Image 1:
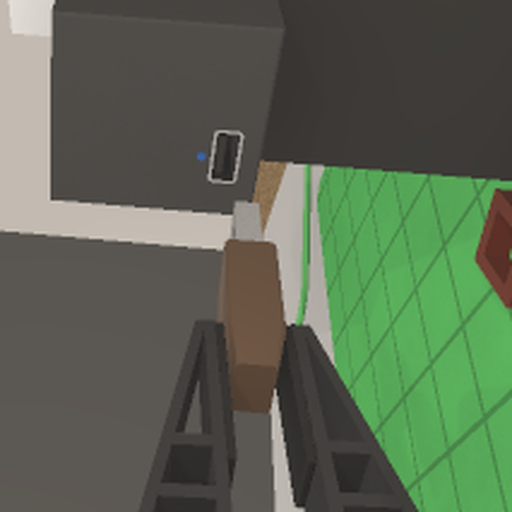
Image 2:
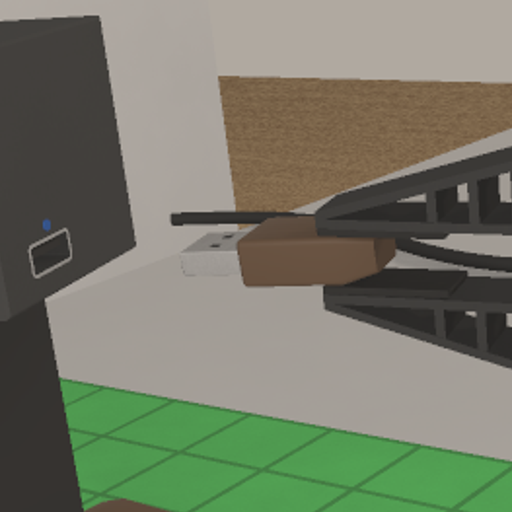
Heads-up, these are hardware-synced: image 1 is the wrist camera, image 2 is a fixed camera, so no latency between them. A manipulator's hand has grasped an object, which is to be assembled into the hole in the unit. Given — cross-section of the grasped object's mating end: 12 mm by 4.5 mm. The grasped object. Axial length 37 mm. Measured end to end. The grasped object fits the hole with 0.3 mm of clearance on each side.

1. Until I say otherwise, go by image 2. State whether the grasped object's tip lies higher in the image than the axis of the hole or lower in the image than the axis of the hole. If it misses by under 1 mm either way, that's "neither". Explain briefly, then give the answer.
Leading end at [195, 254], hole at [50, 252]
Gap along the axis ≈ 27.8 mm
Pushed straight in, it lands at [63, 253]
Its miss has a component of 1.0 px toward the bottom of the picture
Scale that way ≈ 5.4 px/mm
Offset = 1.0 / 5.4 = 0.2 mm
Answer: neither
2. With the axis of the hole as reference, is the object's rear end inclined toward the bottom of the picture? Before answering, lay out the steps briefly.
Leading end at [195, 254]
30 mm back along its center line: [349, 248]
If it were straight, that would be at [349, 254]
The difference has a component of 5.6 px toward the top of the picture
At about 5.77 px/mm, that's 5.6 / 5.77 = 1.0 mm
Its rear end leans asin(1.0 / 30) = 2° that way, so its leading end points toward the bottom of the picture
Answer: no
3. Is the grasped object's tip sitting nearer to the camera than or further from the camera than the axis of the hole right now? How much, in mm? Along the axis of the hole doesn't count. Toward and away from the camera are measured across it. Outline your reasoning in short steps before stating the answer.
Image 2: leading end at [195, 254], hole at [50, 252]
Image 1: leading end at [243, 227], hole at [225, 157]
Let g be the gap along the axis, d the offset away from image 2's camera, and s the offset downward in image 2
s ≈ 0.2 mm
In image 2 it looks 25.6 mm out along the axis: 0.84 g + 0.54 d = 25.6
In image 1 it looks 13.1 mm out along the axis: 0.58 g - 0.72 d + 0.38 s = 13.1
Solving: g = 27.7 mm, d = 4.3 mm
Answer: 4.3 mm further
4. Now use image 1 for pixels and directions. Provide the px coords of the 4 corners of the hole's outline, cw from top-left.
[217, 132], [241, 134], [233, 181], [210, 179]
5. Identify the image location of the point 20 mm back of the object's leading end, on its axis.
[248, 305]
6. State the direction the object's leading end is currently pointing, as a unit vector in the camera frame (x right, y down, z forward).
[0.10, -0.54, 0.84]
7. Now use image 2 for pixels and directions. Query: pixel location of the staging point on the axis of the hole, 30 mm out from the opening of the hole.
[196, 253]
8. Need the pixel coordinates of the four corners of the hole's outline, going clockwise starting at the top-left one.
[30, 249], [66, 230], [70, 256], [35, 275]
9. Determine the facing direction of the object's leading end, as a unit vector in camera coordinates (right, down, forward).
[-0.94, 0.00, 0.35]
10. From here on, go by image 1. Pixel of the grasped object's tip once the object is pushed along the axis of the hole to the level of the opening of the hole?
[234, 143]
